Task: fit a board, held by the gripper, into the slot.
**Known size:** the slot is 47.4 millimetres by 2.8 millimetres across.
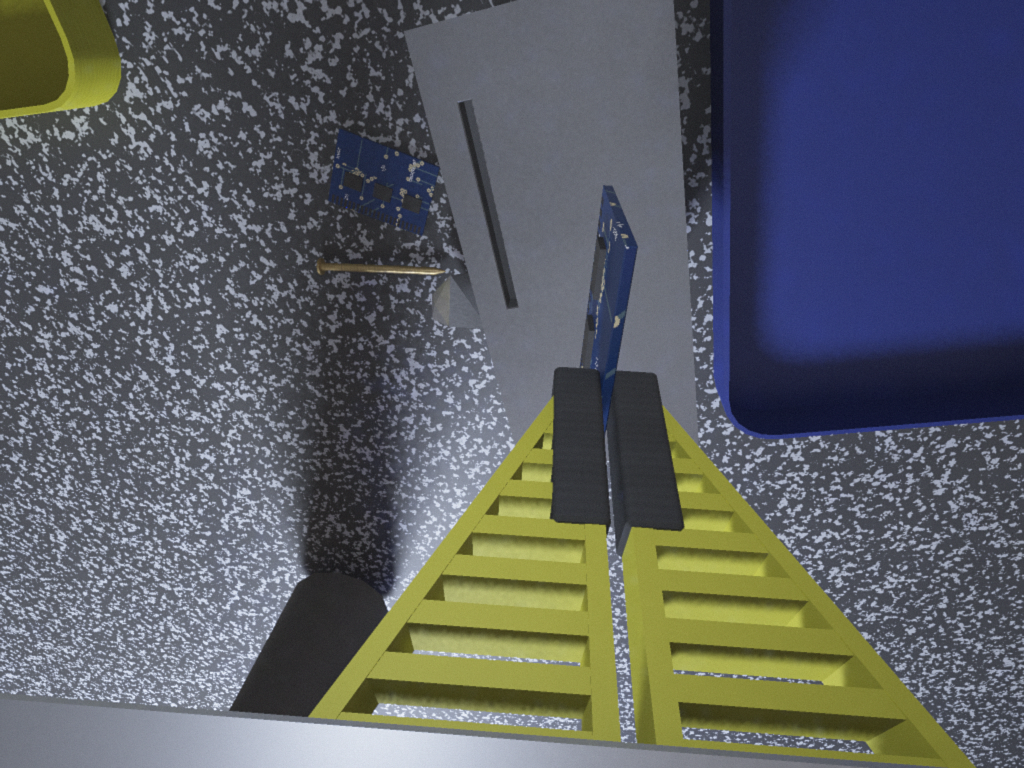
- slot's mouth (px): [491, 213]
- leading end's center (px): [591, 307]
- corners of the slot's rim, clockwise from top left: [458, 102], [471, 99], [518, 306], [507, 308]
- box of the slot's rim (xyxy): [458, 99, 518, 308]
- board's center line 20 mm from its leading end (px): [598, 358]
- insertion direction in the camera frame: [0.11, -0.52, 0.85]
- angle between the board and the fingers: 11.5°
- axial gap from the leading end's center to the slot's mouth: 27 mm
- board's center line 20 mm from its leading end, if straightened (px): [592, 356]
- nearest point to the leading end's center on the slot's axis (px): [470, 249]
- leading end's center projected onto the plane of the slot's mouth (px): [590, 262]
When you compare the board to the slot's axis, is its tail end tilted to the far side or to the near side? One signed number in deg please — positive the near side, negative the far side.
-0.2
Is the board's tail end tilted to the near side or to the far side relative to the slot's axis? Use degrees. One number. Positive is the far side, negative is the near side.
0.2
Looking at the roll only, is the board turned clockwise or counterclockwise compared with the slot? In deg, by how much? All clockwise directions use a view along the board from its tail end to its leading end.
15.1° clockwise
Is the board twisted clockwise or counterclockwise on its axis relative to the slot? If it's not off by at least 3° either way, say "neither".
clockwise
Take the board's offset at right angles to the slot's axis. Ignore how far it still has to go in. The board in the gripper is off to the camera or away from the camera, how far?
Away from the camera, 6 mm.
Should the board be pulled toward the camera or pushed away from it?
pulled
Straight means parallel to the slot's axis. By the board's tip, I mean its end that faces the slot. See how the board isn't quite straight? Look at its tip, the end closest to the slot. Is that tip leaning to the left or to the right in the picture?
Left
